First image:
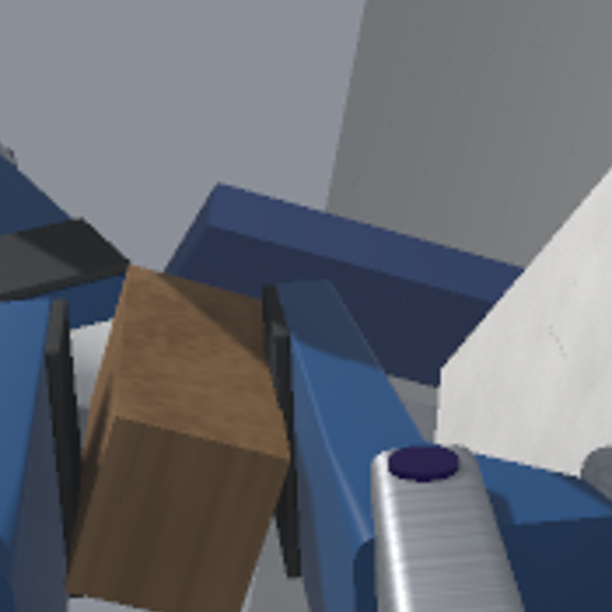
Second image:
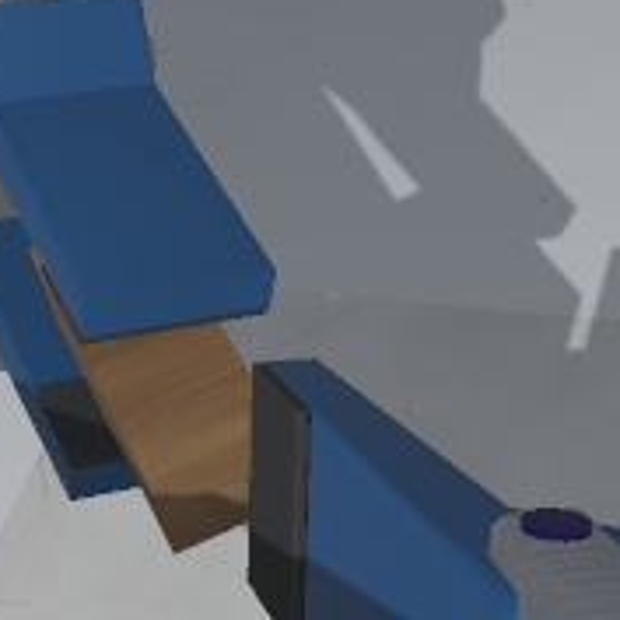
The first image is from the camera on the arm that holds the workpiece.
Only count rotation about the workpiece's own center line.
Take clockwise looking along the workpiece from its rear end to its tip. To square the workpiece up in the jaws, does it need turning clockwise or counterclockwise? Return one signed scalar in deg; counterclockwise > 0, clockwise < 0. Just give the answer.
20
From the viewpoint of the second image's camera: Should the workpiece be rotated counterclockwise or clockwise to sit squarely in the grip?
Clockwise
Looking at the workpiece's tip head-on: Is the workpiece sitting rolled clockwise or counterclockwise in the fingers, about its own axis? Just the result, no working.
Counterclockwise
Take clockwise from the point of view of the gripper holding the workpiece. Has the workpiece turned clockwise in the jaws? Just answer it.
Yes
